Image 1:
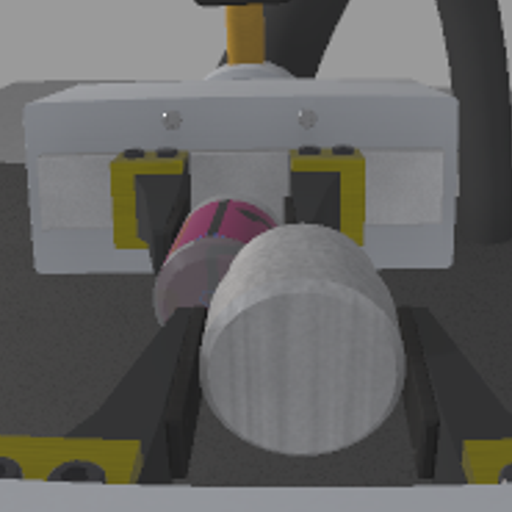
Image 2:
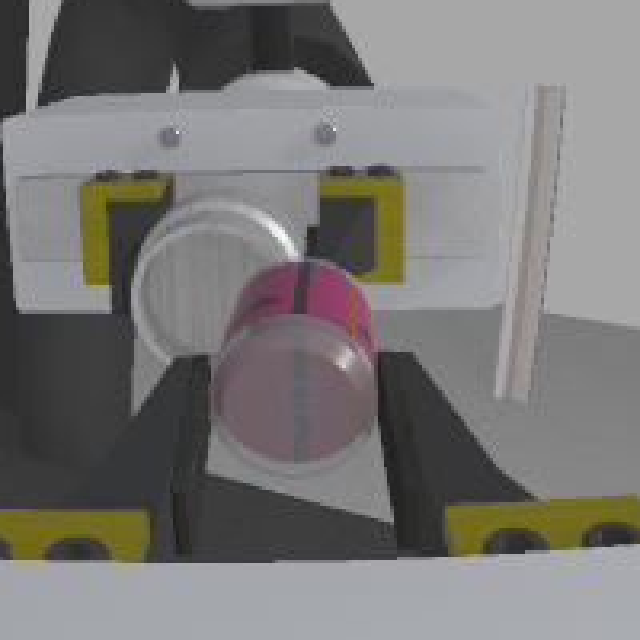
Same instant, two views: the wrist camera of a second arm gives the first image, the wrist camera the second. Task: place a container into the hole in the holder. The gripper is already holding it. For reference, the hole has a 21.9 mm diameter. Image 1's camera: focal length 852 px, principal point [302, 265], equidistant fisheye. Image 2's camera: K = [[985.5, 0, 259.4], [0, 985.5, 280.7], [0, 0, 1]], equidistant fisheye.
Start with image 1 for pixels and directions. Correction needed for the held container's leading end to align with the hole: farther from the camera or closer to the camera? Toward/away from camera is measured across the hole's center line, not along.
Closer
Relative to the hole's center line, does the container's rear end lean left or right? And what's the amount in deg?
2° right
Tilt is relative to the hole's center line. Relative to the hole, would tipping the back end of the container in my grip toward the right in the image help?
No
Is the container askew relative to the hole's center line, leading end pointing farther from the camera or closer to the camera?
Closer
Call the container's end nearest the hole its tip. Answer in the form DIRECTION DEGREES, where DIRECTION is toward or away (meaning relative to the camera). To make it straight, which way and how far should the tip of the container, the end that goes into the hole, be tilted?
away 3
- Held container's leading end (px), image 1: [214, 307]
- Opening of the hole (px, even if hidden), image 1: [302, 296]
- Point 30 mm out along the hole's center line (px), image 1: [302, 226]
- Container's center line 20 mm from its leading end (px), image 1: [227, 263]
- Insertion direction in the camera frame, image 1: [0.00, 0.41, -0.91]
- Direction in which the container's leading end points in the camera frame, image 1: [-0.02, 0.35, -0.94]
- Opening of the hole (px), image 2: [210, 302]
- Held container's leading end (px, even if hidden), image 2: [303, 318]
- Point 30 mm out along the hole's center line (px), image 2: [182, 372]
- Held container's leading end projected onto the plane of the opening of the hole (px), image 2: [303, 317]
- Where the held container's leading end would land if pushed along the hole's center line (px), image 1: [214, 310]
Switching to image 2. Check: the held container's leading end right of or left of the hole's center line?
Right
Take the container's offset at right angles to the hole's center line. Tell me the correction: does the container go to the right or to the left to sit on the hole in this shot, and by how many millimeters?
To the left, 13.9 millimeters
